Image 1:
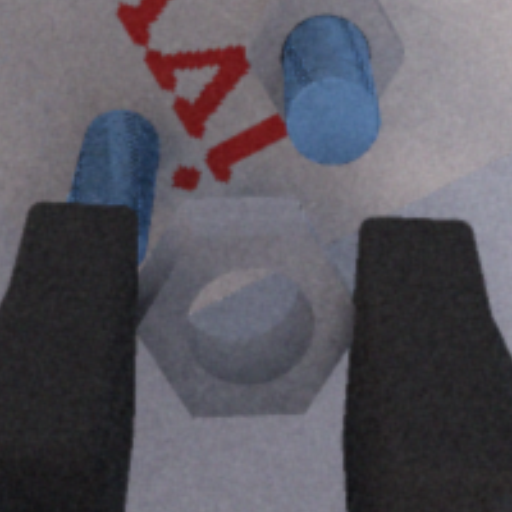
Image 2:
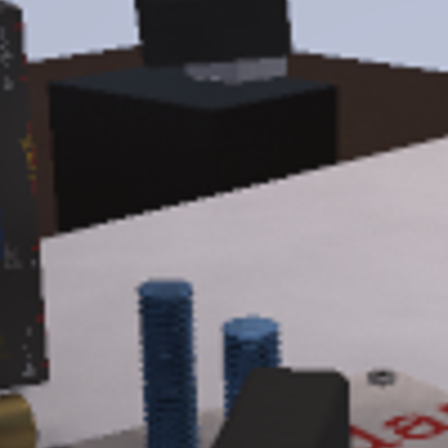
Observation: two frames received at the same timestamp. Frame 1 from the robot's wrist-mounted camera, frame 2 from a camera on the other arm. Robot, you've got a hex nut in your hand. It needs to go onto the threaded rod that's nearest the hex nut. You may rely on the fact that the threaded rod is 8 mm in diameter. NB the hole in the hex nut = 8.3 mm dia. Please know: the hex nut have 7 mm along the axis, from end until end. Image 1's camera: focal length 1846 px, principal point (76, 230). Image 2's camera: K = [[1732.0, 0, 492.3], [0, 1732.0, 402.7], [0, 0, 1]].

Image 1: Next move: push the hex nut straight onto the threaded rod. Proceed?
Not yet. Tilt the hex nut's rear end 7 degrees to the left, pivoting on its leading end. Move the hex nut 7.7 mm to the right. Then guide it straight on.
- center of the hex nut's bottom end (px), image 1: (237, 284)
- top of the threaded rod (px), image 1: (333, 123)
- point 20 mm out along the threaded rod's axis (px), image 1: (343, 210)
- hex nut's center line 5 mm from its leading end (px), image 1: (246, 315)
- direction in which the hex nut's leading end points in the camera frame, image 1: [-0.04, -0.38, 0.92]
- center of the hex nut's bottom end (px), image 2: (236, 67)
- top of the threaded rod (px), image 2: (250, 324)
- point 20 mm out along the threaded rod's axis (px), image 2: (246, 175)
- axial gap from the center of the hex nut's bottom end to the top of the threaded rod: 32.6 mm
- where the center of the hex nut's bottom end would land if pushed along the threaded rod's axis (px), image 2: (244, 308)
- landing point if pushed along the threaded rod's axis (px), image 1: (241, 129)
